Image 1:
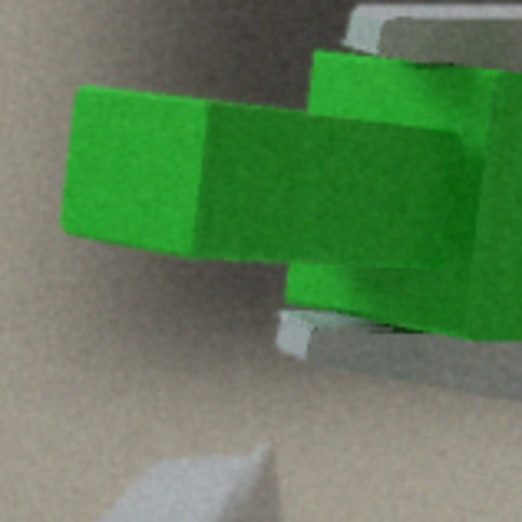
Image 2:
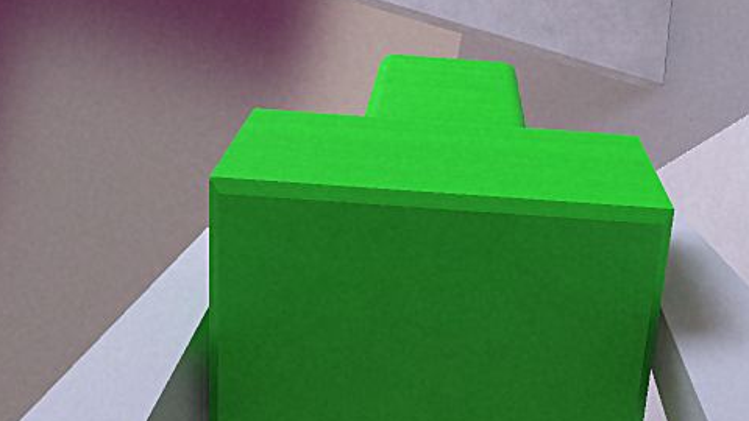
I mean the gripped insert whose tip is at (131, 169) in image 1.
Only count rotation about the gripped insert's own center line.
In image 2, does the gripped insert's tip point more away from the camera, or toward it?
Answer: Away
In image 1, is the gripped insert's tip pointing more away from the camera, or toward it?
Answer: Toward
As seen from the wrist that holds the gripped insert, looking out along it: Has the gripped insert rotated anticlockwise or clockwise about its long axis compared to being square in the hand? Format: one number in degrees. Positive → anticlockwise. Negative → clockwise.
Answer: -9
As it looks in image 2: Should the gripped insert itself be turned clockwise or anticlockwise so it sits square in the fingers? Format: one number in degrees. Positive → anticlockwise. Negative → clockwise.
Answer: 9
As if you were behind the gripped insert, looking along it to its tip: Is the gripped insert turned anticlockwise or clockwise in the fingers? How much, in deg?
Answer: 9° clockwise
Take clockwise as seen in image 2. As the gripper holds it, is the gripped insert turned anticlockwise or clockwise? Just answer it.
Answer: Clockwise
